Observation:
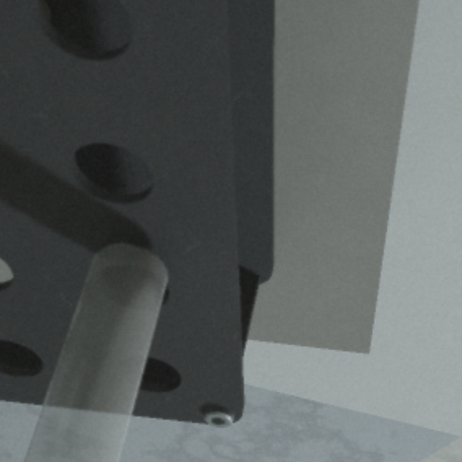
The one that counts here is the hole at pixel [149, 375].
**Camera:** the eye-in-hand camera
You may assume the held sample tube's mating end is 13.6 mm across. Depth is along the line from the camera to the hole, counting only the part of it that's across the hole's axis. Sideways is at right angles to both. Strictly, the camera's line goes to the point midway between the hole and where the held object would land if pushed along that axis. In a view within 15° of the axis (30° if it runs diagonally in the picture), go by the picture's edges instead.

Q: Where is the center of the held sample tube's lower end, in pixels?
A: (131, 266)
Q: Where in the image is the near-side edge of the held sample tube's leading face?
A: (137, 245)
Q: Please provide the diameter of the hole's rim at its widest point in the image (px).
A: 65
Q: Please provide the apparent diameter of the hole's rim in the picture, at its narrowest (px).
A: 33
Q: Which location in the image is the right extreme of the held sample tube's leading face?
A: (164, 275)
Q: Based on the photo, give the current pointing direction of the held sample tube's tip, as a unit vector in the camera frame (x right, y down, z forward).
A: [0.03, -0.76, 0.66]
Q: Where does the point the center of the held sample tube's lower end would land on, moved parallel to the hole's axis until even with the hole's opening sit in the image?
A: (137, 250)
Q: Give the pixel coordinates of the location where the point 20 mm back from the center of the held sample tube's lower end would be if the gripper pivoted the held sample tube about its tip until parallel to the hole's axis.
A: (101, 353)
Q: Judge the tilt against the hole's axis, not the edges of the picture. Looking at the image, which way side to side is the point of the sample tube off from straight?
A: Left
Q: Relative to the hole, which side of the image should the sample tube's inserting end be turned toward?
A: Right
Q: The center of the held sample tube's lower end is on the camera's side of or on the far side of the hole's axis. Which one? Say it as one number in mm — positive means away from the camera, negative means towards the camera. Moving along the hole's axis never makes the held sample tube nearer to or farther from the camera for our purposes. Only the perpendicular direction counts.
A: -41.2
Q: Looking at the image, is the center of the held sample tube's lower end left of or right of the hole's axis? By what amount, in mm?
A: 9.9 mm left
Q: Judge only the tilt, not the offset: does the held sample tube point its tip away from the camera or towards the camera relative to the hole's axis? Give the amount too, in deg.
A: 1.5° away
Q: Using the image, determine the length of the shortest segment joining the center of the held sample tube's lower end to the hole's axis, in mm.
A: 42.4
